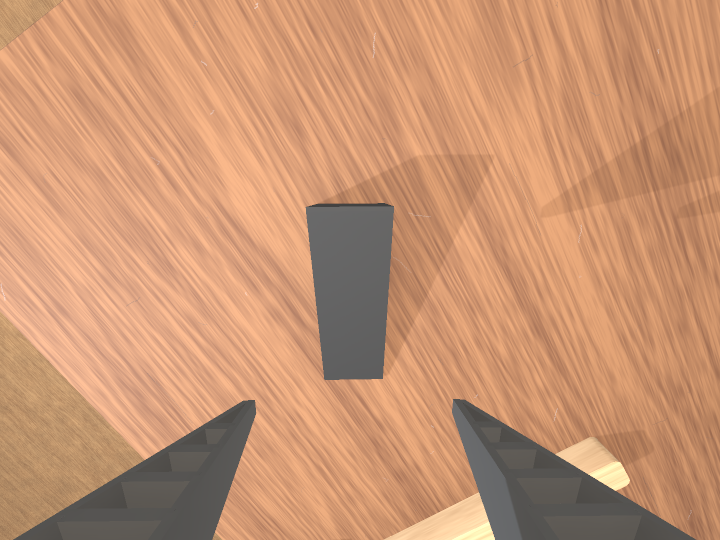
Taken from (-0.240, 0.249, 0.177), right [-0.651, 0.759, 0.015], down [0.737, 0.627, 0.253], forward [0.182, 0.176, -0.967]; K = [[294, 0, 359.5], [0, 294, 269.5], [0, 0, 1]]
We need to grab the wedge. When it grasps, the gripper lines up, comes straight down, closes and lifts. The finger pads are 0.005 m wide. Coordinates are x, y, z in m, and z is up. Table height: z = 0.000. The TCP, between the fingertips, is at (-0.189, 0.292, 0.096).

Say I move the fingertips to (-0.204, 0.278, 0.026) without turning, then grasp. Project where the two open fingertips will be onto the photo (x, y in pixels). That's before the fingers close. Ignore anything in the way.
(293, 282) and (412, 282)

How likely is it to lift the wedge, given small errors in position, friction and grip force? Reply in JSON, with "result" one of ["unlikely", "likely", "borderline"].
{"result": "borderline"}

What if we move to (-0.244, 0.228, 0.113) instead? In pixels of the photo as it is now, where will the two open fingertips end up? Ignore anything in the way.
(123, 107) and (450, 111)

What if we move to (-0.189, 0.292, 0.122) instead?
(221, 480) and (487, 478)

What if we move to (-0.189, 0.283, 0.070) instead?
(259, 349) and (416, 348)
